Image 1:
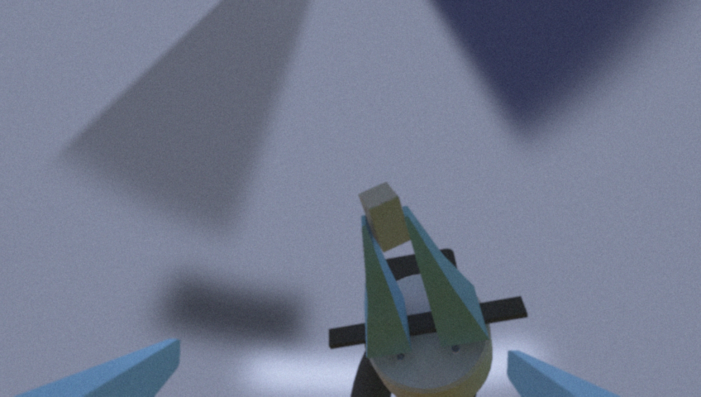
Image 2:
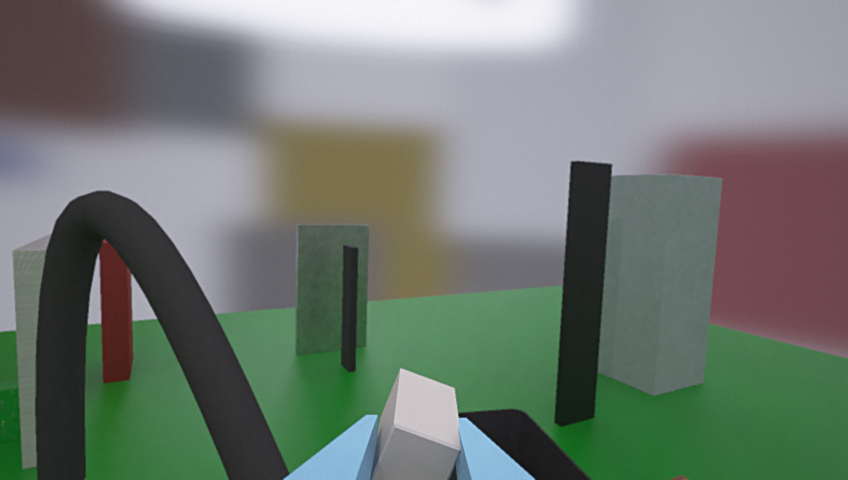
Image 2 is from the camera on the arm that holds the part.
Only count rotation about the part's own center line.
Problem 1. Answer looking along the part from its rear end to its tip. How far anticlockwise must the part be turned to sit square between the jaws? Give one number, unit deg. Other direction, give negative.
19
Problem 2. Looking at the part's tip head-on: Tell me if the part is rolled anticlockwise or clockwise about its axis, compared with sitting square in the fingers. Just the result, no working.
Anticlockwise
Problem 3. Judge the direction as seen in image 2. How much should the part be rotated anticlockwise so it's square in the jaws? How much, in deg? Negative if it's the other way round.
19
